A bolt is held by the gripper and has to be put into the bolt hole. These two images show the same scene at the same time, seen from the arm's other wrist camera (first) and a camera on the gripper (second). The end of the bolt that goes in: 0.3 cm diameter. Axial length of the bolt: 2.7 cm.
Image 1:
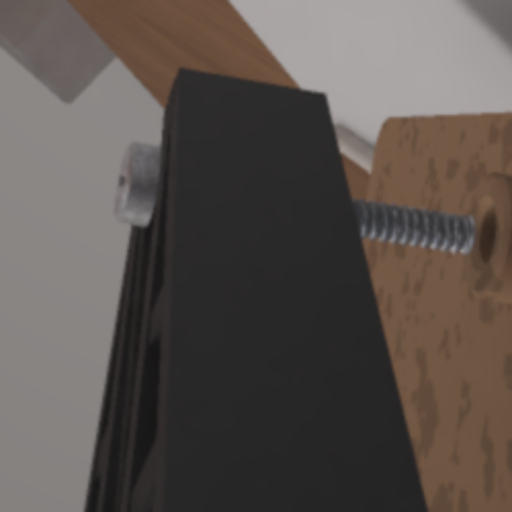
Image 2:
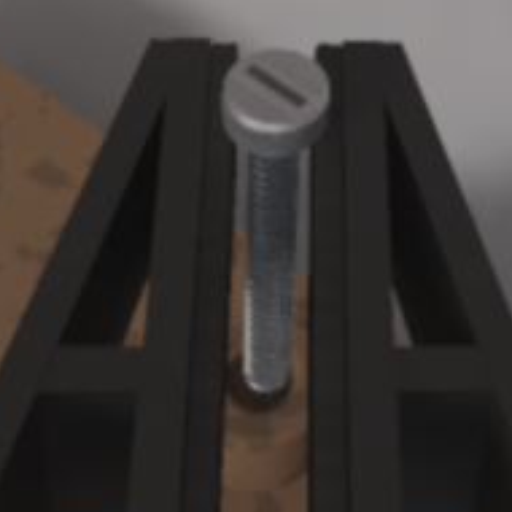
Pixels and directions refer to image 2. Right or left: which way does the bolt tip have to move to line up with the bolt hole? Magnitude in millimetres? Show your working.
Tip at [266, 372], bolt hole at [259, 373]
Gap along the axis ≈ 1.3 mm
Pushed straight in, it lands at [266, 384]
Its miss has a component of 7.4 px right
Scale that way ≈ 15.74 px/mm
Offset = 7.4 / 15.74 = 0.5 mm
Answer: left, 0.5 mm
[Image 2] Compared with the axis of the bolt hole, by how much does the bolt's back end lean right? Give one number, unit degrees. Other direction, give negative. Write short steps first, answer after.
Tip at [266, 372]
20 mm back along its center line: [273, 171]
If it were straight, that would be at [271, 160]
The difference has a component of 2.0 px right
At about 17.8 px/mm, that's 2.0 / 17.8 = 0.1 mm
Its back end leans asin(0.1 / 20) = 0° that way
Answer: 0
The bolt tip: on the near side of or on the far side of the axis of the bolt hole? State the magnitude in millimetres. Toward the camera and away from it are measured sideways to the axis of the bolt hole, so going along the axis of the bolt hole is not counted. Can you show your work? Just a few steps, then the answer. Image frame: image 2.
Image 2: tip at [266, 372], bolt hole at [259, 373]
Image 1: tip at [469, 235], bolt hole at [482, 233]
Let g be the gap along the axis, d the offset away from image 2's camera, and s the offset to the right in image 2
s ≈ 0.5 mm
In image 2 it looks 0.1 mm out along the axis: 0.55 g + 0.84 d = 0.1
In image 1 it looks 0.9 mm out along the axis: 0.94 g + 0.22 d - 0.27 s = 0.9
Solving: g = 1.3 mm, d = -0.7 mm
Answer: near side, 0.7 mm
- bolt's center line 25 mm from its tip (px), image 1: [152, 185]
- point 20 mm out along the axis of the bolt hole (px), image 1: [234, 187]
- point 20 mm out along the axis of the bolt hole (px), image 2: [263, 164]
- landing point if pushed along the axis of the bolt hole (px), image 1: [485, 238]
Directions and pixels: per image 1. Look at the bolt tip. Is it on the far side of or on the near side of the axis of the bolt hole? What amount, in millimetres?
near side, 0.9 mm
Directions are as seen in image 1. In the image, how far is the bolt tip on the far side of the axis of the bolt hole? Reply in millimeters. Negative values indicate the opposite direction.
-0.9
